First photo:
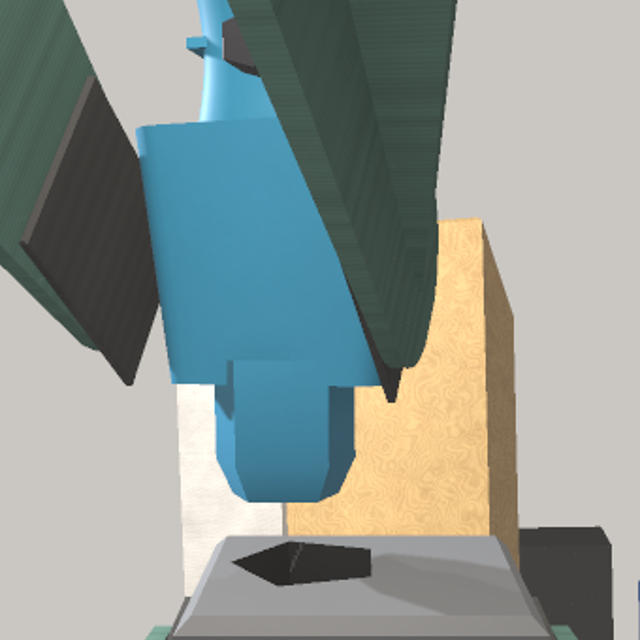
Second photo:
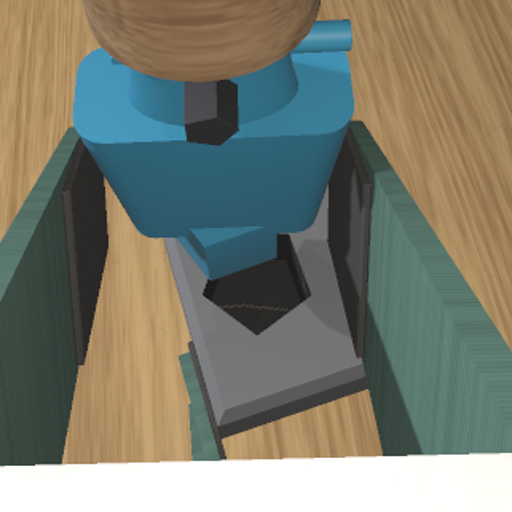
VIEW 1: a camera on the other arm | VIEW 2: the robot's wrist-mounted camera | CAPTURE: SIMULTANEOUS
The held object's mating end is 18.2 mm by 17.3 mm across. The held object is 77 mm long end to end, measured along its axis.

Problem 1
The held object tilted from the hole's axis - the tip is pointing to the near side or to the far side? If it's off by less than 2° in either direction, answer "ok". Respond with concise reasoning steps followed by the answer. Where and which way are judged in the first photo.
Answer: If it were straight, the held object would be seen about 76° from end-on
It's seen about 81° from end-on
Its back end leans 81 - 76 = 5° to the far side, so its tip points to the near side
=> near side

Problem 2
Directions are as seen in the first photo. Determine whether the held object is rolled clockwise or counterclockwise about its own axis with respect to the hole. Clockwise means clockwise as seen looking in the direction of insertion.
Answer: clockwise

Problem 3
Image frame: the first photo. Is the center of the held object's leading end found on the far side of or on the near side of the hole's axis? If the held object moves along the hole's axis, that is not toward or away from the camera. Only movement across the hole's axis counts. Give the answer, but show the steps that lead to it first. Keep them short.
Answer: The first photo: tip at [285, 495], hole at [308, 562]
The second photo: tip at [228, 238], hole at [256, 277]
Let g be the gap along the axis, d the offset away from the first photo's camera, and s the offset to the right in the first photo
s ≈ -2.7 mm
In the first photo it looks 8.7 mm out along the axis: 0.95 g + 0.3 d = 8.7
In the second photo it looks 6.2 mm out along the axis: 0.29 g + 0.87 d + 0.39 s = 6.2
Solving: g = 7.3 mm, d = 5.9 mm
=> far side

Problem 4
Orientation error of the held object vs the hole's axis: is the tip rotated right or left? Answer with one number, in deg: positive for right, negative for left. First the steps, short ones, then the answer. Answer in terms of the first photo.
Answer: Tip at [285, 495]
30 mm back along its center line: [282, 256]
If it were straight, that would be at [280, 256]
The difference has a component of 1.4 px right
At about 8.15 px/mm, that's 1.4 / 8.15 = 0.2 mm
Its back end leans asin(0.2 / 30) = 0° that way
=> 0
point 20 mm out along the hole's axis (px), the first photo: [305, 404]
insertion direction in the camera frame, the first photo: [0.00, 0.97, 0.25]
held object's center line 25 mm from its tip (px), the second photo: [220, 165]
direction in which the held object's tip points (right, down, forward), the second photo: [0.05, 0.59, 0.80]
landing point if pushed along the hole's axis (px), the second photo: [229, 252]
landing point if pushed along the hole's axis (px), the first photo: [286, 549]

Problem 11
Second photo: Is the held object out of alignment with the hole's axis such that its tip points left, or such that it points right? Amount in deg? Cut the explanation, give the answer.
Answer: right, 2°

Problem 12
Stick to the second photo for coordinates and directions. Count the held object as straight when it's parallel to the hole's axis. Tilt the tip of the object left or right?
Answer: Left
